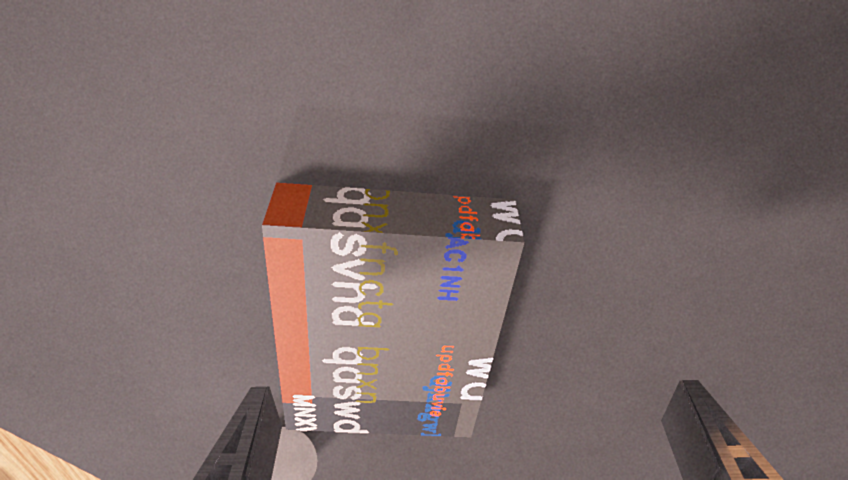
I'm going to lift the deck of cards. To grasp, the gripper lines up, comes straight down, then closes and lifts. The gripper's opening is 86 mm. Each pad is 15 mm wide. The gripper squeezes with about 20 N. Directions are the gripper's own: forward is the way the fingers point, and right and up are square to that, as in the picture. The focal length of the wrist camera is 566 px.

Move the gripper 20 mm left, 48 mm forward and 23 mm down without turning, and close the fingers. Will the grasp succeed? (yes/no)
yes
